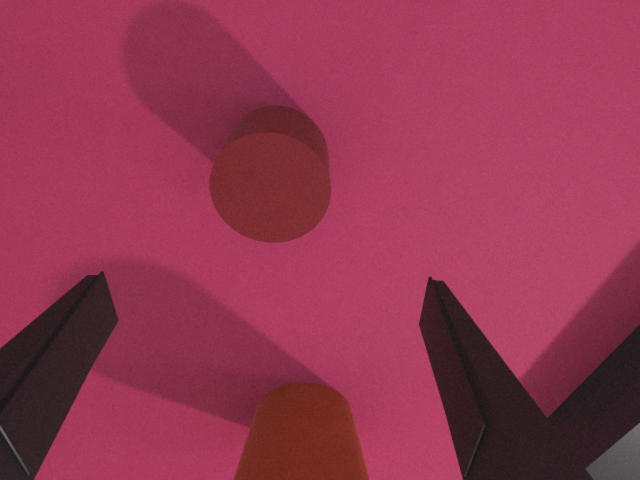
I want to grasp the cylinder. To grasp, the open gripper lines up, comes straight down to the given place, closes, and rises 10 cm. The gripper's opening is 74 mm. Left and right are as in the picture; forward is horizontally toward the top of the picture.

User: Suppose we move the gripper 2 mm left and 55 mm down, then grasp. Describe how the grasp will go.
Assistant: It's held firmly, and lifts cleanly.

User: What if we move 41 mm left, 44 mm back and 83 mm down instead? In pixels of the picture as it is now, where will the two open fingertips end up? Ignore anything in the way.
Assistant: (121, 255) and (282, 257)

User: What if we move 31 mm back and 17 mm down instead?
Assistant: (160, 340) and (398, 343)

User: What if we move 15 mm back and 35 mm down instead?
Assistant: (167, 263) and (394, 267)
